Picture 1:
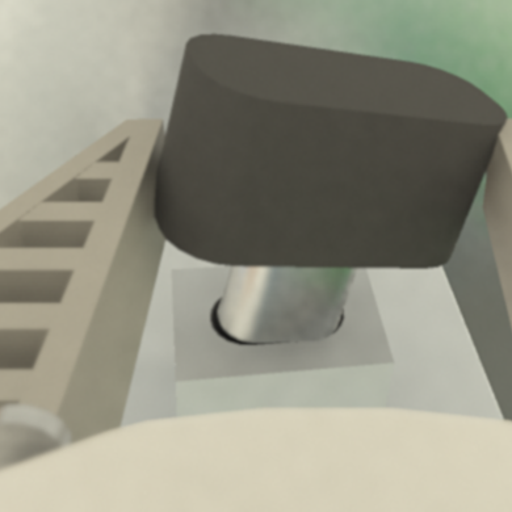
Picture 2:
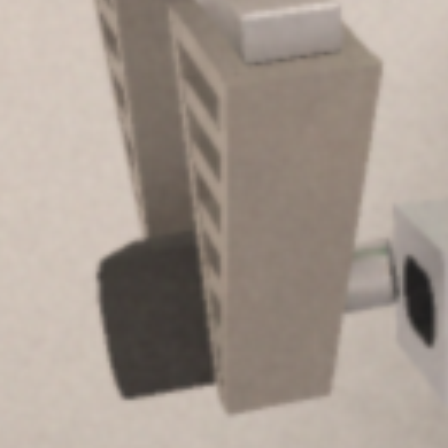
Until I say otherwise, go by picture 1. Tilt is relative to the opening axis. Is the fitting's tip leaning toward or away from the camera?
It's leaning toward the camera.

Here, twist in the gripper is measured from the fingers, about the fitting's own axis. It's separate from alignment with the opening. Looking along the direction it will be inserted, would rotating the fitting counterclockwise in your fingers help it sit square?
No

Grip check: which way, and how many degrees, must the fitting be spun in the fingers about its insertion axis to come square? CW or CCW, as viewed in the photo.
CW 23°

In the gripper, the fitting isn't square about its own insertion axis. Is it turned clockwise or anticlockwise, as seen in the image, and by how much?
anticlockwise, 23°

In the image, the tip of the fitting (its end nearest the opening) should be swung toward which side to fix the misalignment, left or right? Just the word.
right

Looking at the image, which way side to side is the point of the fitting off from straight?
Left

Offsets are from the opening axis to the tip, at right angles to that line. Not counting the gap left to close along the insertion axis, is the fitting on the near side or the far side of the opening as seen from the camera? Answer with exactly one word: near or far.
near

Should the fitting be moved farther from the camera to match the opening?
Yes

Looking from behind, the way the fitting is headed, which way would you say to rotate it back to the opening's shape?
Clockwise.

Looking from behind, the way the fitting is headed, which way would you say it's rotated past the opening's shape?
Counterclockwise.
